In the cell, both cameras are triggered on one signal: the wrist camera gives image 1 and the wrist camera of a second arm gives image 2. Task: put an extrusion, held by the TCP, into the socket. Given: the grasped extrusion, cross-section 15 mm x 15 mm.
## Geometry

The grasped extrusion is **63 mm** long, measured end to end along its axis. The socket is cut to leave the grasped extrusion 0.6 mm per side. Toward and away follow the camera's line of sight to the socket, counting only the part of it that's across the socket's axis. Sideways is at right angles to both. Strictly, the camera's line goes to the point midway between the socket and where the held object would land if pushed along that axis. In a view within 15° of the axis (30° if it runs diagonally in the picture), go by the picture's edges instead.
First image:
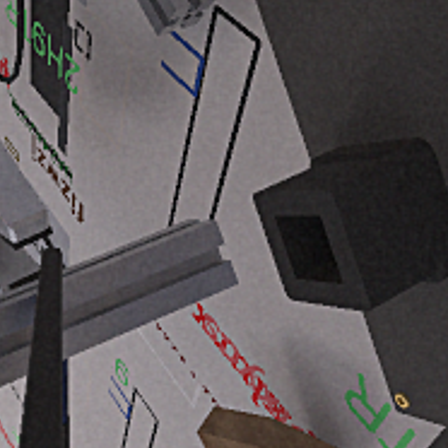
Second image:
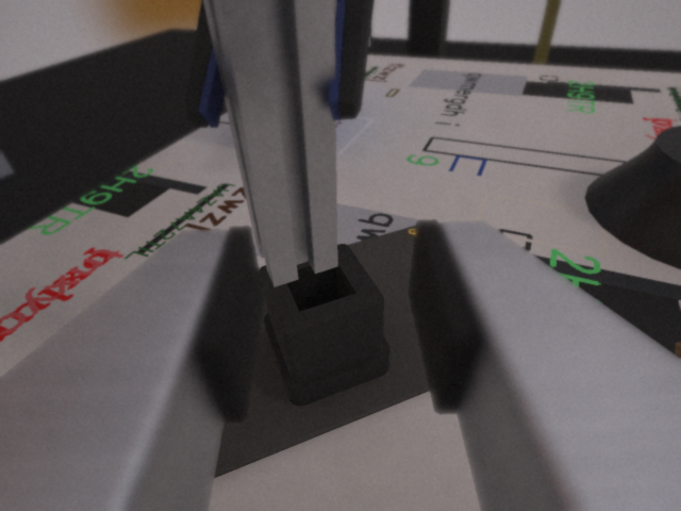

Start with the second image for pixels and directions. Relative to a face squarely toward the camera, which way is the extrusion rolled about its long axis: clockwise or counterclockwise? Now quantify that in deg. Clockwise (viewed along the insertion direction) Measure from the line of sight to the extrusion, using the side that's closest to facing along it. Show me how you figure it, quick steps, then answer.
Across its leading end, its midline runs from [264, 263] to [325, 244]
Square to the camera, that would run from [263, 258] to [327, 250]
So it's rolled about 14° counterclockwise
Answer: 14° counterclockwise
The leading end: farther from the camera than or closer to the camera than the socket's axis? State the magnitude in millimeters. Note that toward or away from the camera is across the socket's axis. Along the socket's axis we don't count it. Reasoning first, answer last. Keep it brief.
The second image: leading end at [295, 254], socket at [318, 283]
The first image: leading end at [213, 249], socket at [307, 248]
Let g be the gap along the axis, d the offset away from the second image's camera, and s the offset to the right in the second image
s ≈ -4.8 mm
In the second image it looks 7.4 mm out along the axis: 0.74 g + 0.68 d + 0.02 s = 7.4
In the first image it looks 18.7 mm out along the axis: 0.81 g - 0.49 d + 0.31 s = 18.7
Solving: g = 19.1 mm, d = -9.7 mm
Answer: 9.7 mm closer
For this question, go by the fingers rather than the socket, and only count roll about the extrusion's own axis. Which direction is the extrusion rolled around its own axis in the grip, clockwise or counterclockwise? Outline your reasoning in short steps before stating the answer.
Across its leading end, its midline runs from [264, 263] to [325, 244]
Square in the fingers, that would run from [264, 251] to [327, 256]
So it's rolled about 31° counterclockwise
Answer: counterclockwise
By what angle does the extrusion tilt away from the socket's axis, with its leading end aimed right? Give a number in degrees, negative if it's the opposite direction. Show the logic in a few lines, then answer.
Leading end at [295, 254]
50 mm back along its center line: [267, 17]
If it were straight, that would be at [257, 7]
The difference has a component of 8.9 px right
At about 6.64 px/mm, that's 8.9 / 6.64 = 1.3 mm
Its tail end leans asin(1.3 / 50) = 1° that way, so its leading end points left
Answer: -1
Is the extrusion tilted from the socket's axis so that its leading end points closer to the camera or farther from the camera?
farther
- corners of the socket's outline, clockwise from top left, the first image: [274, 215], [320, 215], [343, 284], [295, 278]
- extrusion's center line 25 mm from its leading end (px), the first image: [117, 289]
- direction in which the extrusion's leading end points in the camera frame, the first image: [0.91, -0.32, 0.24]
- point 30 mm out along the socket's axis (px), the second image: [307, 189]
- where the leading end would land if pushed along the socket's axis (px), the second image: [304, 310]
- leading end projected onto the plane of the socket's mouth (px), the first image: [275, 220]
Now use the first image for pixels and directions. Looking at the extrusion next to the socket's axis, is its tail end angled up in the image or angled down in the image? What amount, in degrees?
3° up
